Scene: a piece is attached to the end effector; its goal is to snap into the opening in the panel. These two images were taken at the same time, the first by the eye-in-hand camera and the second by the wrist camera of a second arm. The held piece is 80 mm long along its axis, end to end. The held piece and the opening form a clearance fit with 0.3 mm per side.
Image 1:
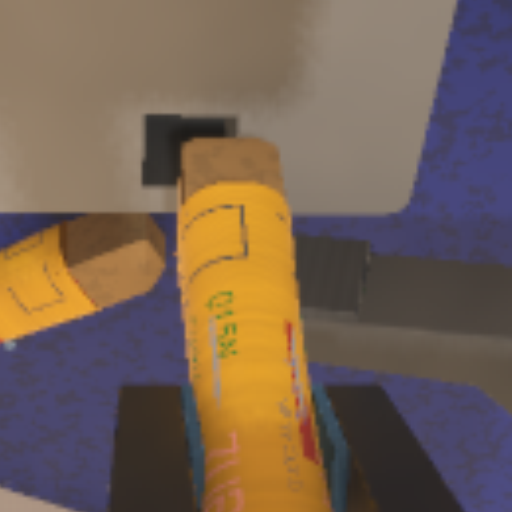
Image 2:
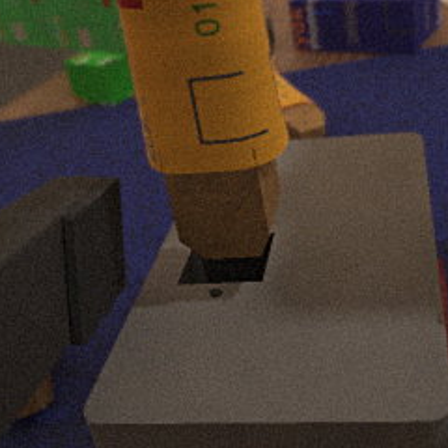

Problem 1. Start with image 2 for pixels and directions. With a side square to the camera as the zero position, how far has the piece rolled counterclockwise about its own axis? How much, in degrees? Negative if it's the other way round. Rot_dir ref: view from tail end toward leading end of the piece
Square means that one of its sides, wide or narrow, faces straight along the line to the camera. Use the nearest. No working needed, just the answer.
-16
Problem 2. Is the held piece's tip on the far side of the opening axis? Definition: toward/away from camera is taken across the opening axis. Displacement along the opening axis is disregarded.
no
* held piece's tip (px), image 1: [224, 159]
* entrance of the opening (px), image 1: [189, 151]
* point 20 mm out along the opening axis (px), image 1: [196, 238]
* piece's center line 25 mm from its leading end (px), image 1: [236, 274]
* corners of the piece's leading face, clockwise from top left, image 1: [196, 136], [256, 137], [250, 181], [193, 181]
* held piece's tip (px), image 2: [237, 241]
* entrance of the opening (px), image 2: [227, 257]
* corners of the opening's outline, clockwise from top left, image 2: [196, 236], [274, 232], [262, 281], [176, 284]
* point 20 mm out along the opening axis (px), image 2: [206, 157]
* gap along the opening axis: 6.4 mm
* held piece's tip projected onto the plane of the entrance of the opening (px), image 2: [244, 273]
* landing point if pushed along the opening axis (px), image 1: [221, 133]
